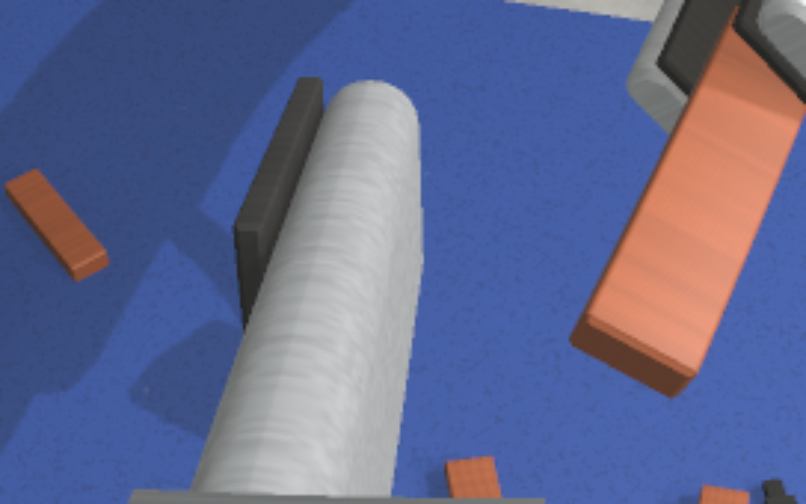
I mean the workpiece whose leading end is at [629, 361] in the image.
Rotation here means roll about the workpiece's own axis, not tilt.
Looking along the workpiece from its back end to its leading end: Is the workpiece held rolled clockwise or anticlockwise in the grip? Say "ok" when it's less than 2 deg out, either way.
clockwise
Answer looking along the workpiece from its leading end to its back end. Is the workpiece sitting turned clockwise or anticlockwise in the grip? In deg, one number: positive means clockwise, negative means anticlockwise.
-25
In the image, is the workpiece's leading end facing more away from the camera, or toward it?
toward
